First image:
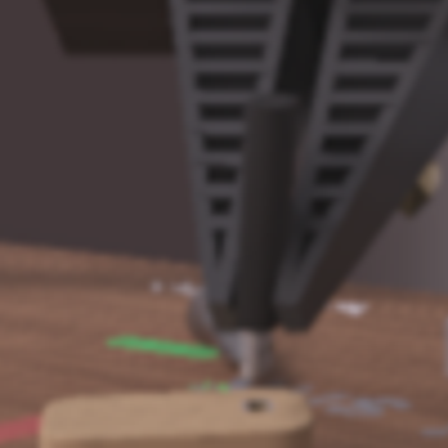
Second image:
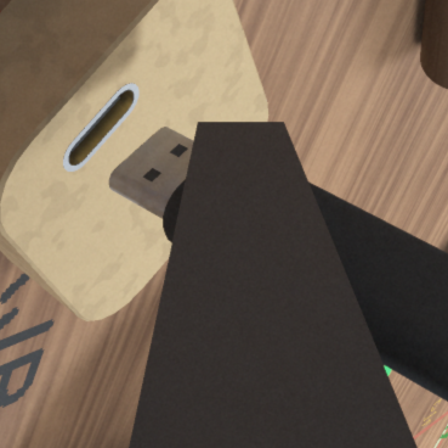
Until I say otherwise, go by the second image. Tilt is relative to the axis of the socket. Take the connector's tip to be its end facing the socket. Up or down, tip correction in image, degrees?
Up 7°
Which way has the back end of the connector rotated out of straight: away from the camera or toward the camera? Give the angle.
Toward the camera, 3°
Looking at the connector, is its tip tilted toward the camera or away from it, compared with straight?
away
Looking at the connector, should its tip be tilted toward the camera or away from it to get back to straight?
toward
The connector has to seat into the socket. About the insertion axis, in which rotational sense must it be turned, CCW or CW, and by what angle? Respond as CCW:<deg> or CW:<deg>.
CCW:20
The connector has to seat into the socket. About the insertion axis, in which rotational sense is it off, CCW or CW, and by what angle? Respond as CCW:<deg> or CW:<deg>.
CW:20
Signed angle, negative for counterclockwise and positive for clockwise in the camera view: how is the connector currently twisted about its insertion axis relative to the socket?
20°
